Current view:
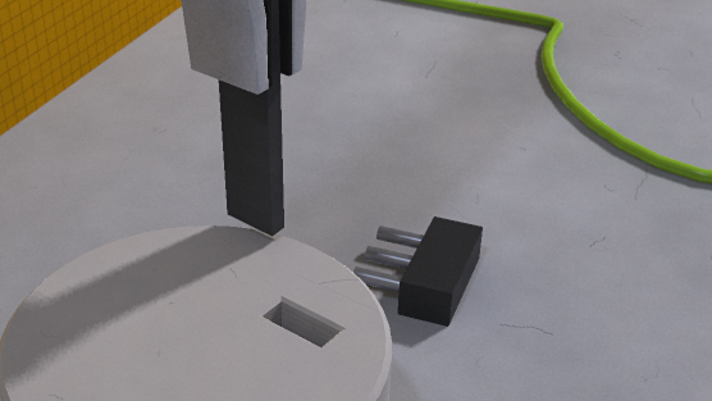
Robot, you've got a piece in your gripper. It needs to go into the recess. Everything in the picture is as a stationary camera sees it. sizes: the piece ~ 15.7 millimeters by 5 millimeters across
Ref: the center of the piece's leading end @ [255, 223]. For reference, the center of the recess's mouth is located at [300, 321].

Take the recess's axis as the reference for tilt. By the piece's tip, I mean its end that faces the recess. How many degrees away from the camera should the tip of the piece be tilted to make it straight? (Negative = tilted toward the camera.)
-2°

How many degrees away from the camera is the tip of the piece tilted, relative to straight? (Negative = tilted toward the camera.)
2°

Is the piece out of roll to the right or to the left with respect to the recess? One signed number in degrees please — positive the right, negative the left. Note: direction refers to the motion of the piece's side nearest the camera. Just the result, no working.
0

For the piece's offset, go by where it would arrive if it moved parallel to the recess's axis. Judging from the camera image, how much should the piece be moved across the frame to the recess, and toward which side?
10.8 mm toward the right

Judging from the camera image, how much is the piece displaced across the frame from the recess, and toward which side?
10.8 mm toward the left

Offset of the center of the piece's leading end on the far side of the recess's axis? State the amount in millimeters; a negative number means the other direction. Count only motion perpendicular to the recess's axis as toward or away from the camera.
38.5
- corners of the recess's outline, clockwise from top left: [261, 313], [281, 298], [340, 328], [321, 344]
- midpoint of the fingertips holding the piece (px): [246, 68]
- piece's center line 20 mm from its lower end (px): [252, 160]
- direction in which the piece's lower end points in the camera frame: [0.02, 0.77, 0.64]
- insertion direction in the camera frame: [0.01, 0.79, 0.61]
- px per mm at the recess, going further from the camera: 2.7
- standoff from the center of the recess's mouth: 1.8 mm
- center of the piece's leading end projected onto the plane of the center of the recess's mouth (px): [255, 229]
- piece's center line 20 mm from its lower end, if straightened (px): [253, 159]
